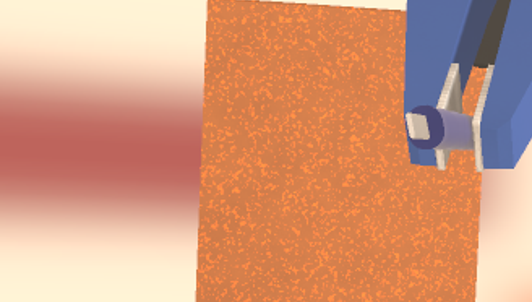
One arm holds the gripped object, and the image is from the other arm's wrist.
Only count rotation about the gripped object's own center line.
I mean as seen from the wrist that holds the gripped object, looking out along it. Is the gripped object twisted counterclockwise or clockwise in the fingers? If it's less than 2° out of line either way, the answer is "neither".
Clockwise

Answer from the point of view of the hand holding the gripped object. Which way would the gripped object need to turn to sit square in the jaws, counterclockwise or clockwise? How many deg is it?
14° counterclockwise

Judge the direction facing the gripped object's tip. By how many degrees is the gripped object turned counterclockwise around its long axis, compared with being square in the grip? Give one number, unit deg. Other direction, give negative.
14

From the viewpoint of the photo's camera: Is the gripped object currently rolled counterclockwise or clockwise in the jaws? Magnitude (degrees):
14° counterclockwise
